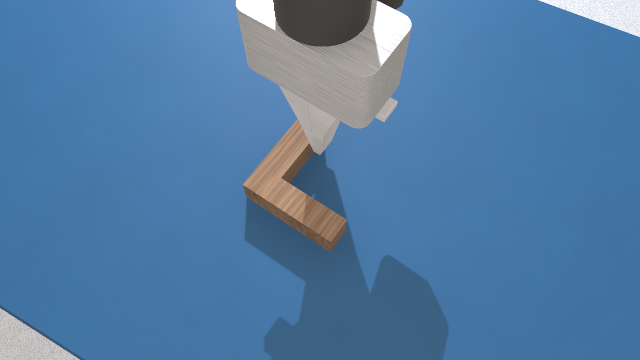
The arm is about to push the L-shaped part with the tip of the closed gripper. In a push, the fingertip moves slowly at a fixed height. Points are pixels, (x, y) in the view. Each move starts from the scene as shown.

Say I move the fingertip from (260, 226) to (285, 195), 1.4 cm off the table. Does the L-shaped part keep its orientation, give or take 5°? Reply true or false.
true

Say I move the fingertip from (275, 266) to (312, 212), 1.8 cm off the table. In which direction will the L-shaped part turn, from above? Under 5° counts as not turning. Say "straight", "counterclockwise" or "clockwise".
counterclockwise

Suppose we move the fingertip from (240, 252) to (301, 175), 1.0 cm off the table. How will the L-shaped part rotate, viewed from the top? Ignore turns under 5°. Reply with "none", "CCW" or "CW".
none
